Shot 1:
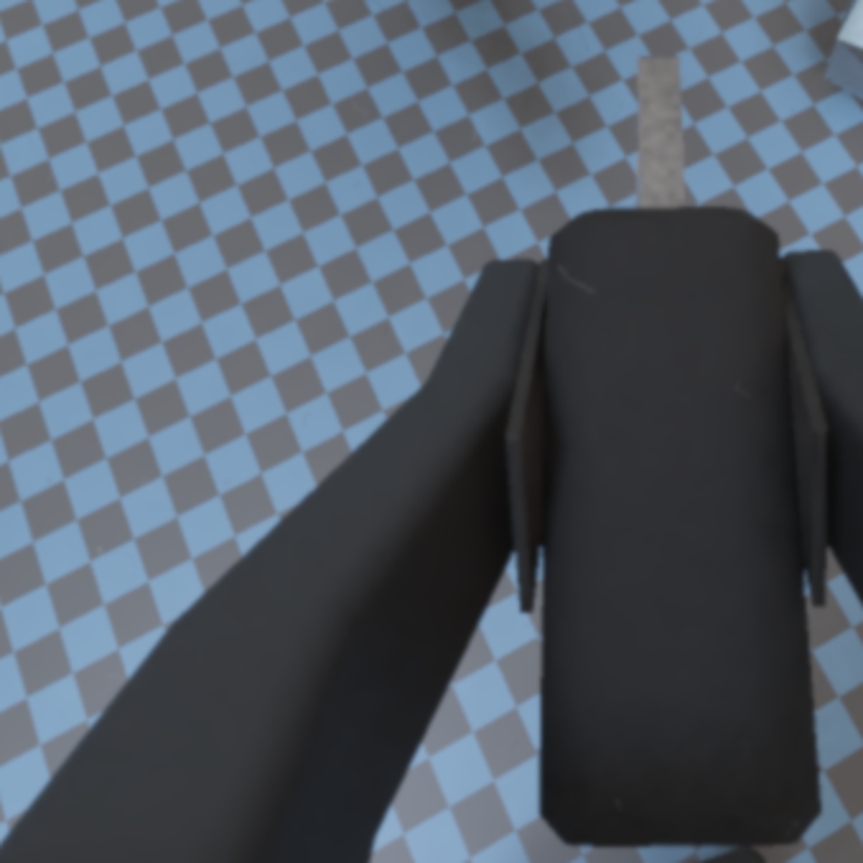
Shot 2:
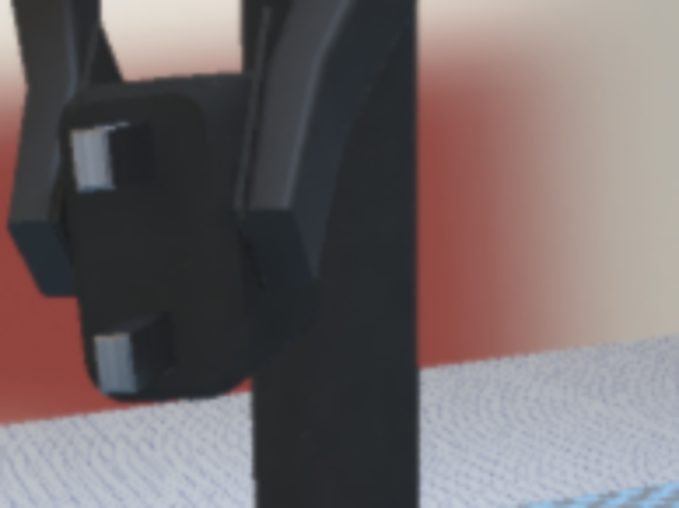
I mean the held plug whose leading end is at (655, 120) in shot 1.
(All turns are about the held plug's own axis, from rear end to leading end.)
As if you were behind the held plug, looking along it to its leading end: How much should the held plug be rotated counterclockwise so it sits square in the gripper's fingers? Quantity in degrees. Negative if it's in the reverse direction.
2
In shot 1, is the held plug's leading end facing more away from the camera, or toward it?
Away
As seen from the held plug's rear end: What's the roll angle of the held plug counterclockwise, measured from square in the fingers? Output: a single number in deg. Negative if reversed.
-2
